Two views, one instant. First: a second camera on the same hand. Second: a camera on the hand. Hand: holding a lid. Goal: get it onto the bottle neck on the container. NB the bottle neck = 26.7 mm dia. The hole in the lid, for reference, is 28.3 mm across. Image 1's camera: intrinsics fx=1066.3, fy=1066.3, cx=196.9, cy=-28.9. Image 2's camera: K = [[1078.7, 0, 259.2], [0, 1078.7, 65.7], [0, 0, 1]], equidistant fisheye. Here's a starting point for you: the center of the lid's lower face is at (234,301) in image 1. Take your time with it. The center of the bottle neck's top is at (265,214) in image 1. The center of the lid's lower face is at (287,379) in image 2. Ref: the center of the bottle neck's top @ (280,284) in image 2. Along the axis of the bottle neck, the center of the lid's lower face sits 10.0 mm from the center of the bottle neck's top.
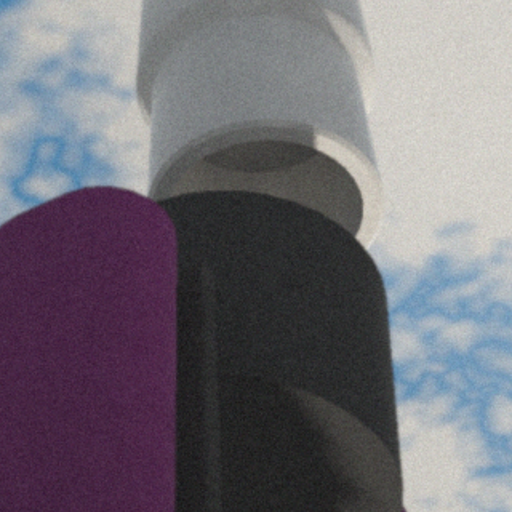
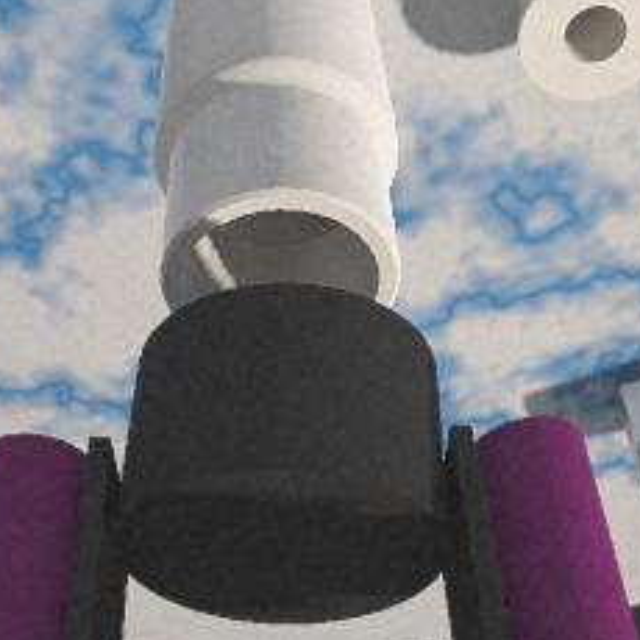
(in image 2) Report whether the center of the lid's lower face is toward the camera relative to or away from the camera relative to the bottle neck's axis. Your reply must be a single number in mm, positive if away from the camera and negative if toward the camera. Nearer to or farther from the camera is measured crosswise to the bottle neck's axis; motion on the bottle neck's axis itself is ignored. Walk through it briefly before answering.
Image 2: leading end at (287,379), bottle neck at (280,284)
Image 1: leading end at (234,301), bottle neck at (265,214)
Let g be the gap along the axis, d the offset away from image 2's camera, and s the offset to the right in image 2
s ≈ 0.3 mm
In image 2 it looks 10.2 mm out along the axis: 0.69 g + 0.72 d = 10.2
In image 1 it looks -4.0 mm across the axis (right is positive): -0.9 d + 0.43 s = -4.0
Solving: g = 10.0 mm, d = 4.6 mm
So: 4.6
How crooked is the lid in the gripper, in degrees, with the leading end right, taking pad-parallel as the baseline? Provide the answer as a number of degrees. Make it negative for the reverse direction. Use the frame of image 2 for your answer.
3
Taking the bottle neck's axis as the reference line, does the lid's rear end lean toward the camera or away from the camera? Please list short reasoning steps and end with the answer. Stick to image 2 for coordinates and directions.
Leading end at (287,379)
20 mm back along its center line: (281,544)
If it were straight, that would be at (293,537)
The difference has a component of 7.3 px away from the camera
At about 5.53 px/mm, that's 7.3 / 5.53 = 1.3 mm
Its rear end leans asin(1.3 / 20) = 4° that way, so its leading end points toward the camera
So: away
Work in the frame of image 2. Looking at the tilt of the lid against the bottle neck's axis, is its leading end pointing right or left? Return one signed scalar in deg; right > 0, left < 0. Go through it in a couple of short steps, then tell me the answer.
Leading end at (287,379)
20 mm back along its center line: (281,544)
If it were straight, that would be at (293,537)
The difference has a component of 12.1 px left
At about 10.66 px/mm, that's 12.1 / 10.66 = 1.1 mm
Its rear end leans asin(1.1 / 20) = 3° that way, so its leading end points right
So: 3
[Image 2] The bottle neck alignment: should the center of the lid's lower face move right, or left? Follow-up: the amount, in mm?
0.3 mm left
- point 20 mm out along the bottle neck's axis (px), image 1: (277,366)
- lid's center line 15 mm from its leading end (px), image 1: (225,427)
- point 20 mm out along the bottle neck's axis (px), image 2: (286,426)
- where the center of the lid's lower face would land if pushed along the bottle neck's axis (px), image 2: (284,313)
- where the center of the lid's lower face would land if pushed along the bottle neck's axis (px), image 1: (231,231)
